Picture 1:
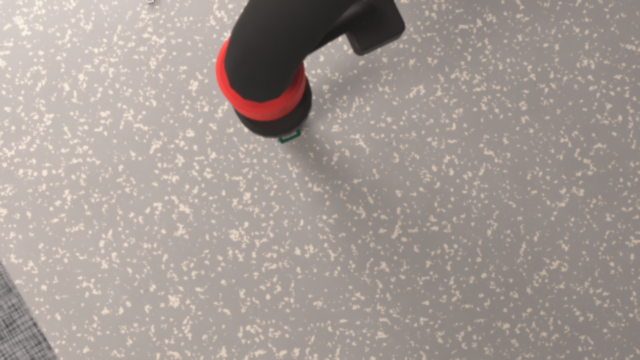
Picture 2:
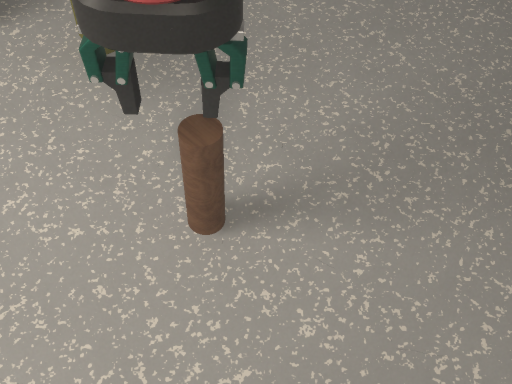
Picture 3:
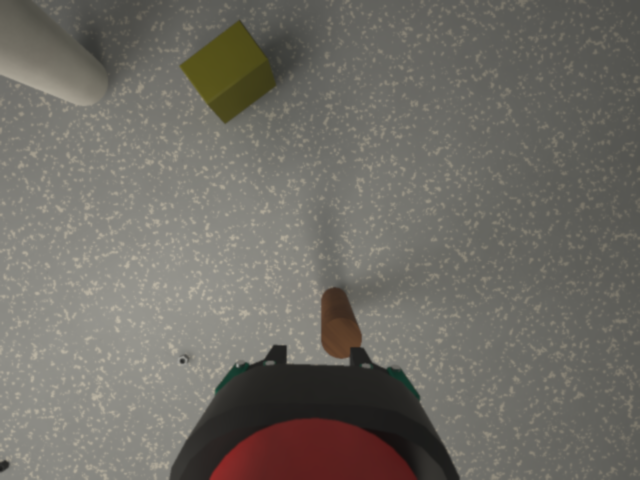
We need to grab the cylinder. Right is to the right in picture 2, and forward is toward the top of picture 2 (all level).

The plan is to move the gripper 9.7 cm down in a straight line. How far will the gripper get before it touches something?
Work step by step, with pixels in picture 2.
Path of the gripper's tip: [171, 108] to [183, 203]
Height above the table: 12.0 cm to 2.3 cm
After 2.2 cm, a finger hits the cylinder at [205, 142].
Answer: About 2.2 cm
